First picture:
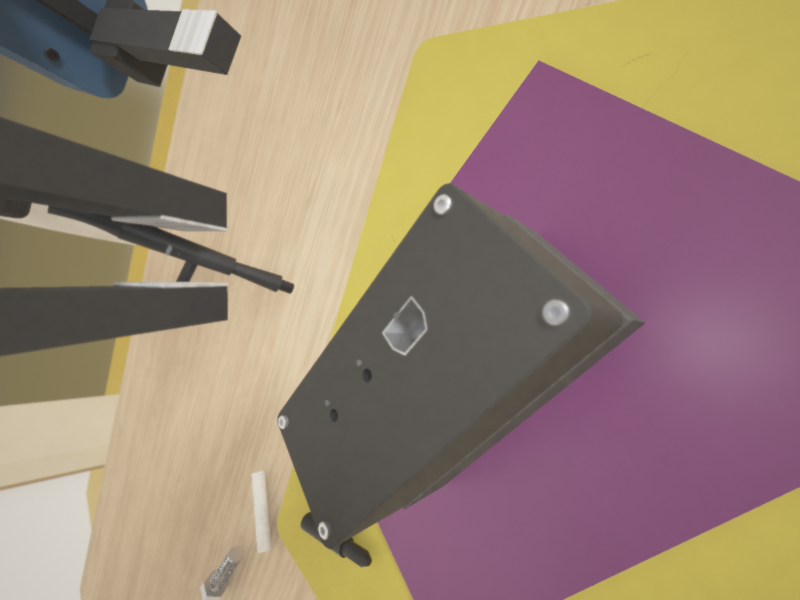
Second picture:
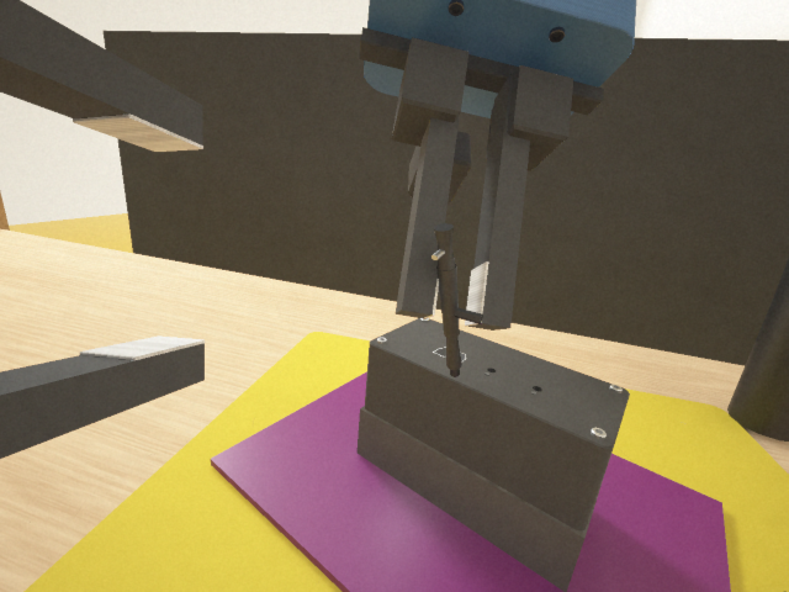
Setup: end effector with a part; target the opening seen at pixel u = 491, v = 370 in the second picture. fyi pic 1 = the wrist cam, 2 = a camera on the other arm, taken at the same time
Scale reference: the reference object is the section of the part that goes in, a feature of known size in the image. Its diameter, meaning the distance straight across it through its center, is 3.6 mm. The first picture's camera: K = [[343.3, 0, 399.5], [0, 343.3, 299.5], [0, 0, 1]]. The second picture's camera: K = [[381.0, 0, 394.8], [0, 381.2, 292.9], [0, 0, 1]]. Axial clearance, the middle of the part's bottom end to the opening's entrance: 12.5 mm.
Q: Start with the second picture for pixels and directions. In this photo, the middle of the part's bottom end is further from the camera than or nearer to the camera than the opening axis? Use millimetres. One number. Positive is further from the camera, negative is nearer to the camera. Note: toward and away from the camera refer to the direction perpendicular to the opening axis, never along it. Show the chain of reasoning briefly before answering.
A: The second picture: leading end at [454, 373], opening at [491, 370]
The first picture: leading end at [291, 288], opening at [366, 375]
Let g be the gap along the axis, d the offset away from the second picture's camera, and s the offset to the right in the second picture
s ≈ -14.1 mm
In the second picture it looks -4.4 mm out along the axis: 0.88 g + 0.47 d + 0.02 s = -4.4
In the first picture it looks 21.5 mm out along the axis: 0.73 g - 0.56 d + 0.4 s = 21.5
Solving: g = 12.5 mm, d = -32.2 mm
So: -32.2

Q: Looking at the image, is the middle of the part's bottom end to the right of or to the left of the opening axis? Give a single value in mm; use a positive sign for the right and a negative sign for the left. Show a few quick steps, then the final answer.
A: Leading end at [454, 373], opening at [491, 370]
Gap along the axis ≈ 12.5 mm
Pushed straight in, it lands at [450, 402]
Its miss has a component of 34.8 px to the left
Scale that way ≈ 2.47 px/mm
Offset = 34.8 / 2.47 = 14.1 mm
So: -14.1

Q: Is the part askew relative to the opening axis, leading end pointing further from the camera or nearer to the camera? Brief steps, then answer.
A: If it were straight, the part would be seen about 61° from end-on
It's seen about 46° from end-on
Its tail end leans 61 - 46 = 15° nearer to the camera, so its leading end points further from the camera
So: further

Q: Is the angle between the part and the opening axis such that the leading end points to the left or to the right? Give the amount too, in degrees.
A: 9° right
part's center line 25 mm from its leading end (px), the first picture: [210, 258]
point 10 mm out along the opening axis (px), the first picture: [341, 378]
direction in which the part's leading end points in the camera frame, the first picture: [0.75, 0.32, 0.58]
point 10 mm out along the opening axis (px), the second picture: [495, 350]
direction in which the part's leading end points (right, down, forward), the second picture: [0.14, 0.85, 0.51]
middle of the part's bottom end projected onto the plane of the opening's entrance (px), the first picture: [323, 292]
